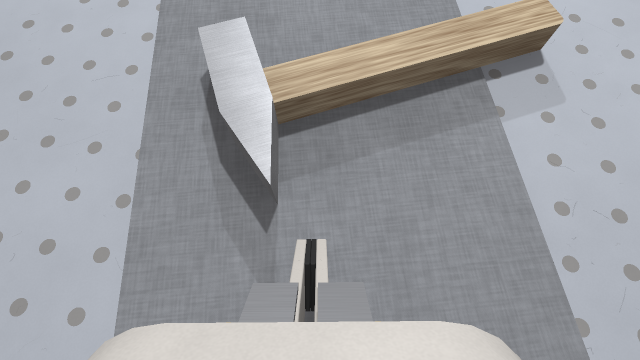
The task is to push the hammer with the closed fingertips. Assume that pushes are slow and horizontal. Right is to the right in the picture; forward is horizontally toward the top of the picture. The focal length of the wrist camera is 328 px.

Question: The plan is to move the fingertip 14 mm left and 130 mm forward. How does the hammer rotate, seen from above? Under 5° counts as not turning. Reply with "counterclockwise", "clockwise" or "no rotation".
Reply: counterclockwise

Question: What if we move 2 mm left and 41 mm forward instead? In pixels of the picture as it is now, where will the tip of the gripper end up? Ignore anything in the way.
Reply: [308, 175]

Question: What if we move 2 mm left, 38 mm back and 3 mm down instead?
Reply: [307, 353]

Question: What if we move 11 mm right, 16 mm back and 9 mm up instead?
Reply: [337, 295]

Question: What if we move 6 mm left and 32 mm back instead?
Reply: [297, 339]

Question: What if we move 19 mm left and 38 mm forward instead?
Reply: [274, 181]
